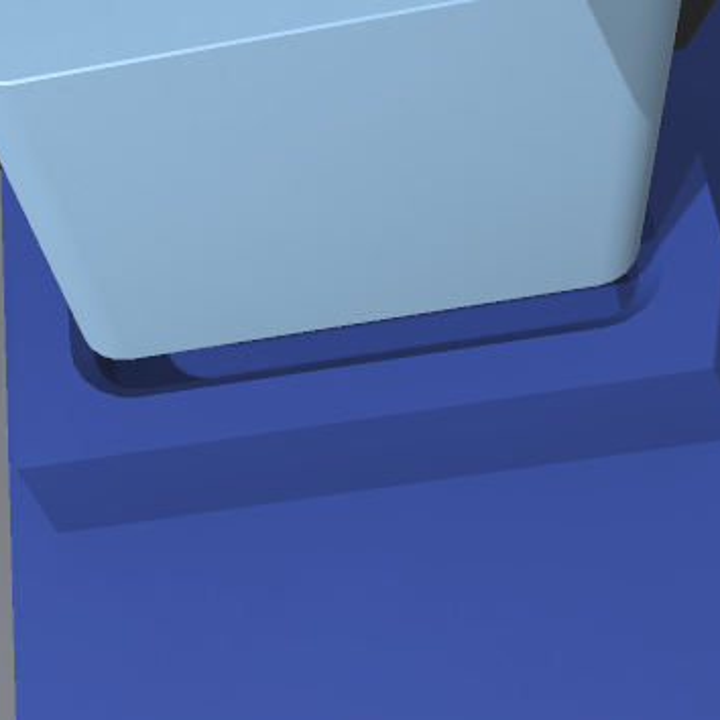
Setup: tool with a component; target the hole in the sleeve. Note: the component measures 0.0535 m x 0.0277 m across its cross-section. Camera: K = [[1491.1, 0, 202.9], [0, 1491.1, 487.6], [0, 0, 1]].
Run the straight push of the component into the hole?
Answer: Yes. It's lined up and straight, so guide it straight in.
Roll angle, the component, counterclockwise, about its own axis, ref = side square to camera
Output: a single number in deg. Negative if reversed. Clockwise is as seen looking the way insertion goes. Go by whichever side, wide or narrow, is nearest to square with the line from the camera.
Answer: 0
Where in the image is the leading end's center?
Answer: [342, 203]
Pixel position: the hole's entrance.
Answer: [347, 223]
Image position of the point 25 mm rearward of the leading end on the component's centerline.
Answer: [316, 29]
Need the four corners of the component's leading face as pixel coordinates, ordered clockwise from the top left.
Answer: [71, 137], [590, 46], [648, 278], [84, 367]
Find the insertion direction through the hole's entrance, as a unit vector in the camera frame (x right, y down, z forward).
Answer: [0.16, 0.41, 0.90]
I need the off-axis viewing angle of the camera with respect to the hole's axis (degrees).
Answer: 35°
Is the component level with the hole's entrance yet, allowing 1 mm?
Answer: no
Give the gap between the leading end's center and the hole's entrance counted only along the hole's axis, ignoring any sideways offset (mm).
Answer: 3.5 mm
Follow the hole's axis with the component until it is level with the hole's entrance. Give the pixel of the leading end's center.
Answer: [344, 224]
